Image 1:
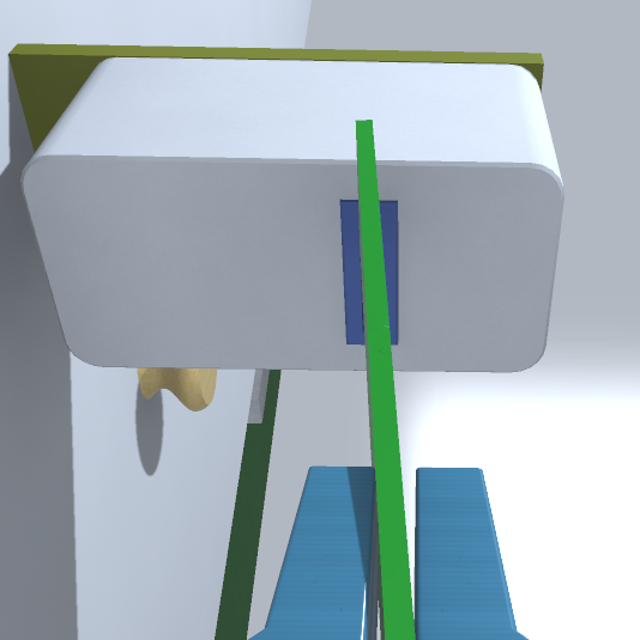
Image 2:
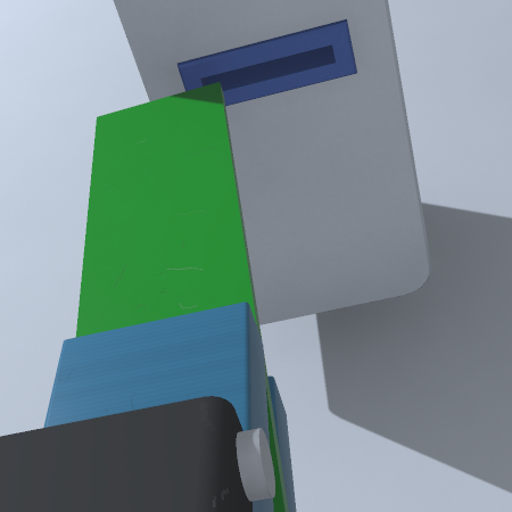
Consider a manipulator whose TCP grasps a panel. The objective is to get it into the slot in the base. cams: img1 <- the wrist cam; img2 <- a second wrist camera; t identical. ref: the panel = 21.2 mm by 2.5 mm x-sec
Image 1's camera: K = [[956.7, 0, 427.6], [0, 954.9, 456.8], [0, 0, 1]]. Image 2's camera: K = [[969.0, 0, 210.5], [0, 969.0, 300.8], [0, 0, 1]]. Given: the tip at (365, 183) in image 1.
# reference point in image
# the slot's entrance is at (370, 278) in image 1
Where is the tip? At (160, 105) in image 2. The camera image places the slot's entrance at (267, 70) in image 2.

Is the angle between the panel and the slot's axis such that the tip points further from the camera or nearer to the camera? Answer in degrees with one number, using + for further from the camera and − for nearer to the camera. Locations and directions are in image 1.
-3

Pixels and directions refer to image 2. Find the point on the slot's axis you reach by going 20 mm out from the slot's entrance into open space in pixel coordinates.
(274, 135)

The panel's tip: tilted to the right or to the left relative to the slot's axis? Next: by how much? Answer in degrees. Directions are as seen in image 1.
Left, 5°

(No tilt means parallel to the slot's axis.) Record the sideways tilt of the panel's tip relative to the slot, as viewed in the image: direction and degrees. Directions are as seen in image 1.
Left, 5°

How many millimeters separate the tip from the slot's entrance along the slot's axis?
2.0 mm

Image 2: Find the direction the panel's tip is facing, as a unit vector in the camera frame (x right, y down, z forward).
[-0.05, -0.59, 0.81]

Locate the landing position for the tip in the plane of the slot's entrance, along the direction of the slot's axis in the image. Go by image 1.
(366, 177)

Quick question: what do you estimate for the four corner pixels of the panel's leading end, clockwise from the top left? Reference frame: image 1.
(355, 119), (372, 119), (374, 241), (359, 241)

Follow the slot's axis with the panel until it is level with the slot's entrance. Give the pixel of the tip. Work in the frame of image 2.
(160, 99)

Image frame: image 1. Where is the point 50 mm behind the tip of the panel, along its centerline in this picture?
(379, 394)

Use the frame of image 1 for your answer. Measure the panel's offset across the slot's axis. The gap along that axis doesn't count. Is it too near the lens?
Yes

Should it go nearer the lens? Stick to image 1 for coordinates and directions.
No

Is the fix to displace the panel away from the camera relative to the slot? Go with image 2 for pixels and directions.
No

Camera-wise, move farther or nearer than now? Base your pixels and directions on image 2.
Nearer

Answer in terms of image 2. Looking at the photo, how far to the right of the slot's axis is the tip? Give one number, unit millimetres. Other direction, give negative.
-17.9
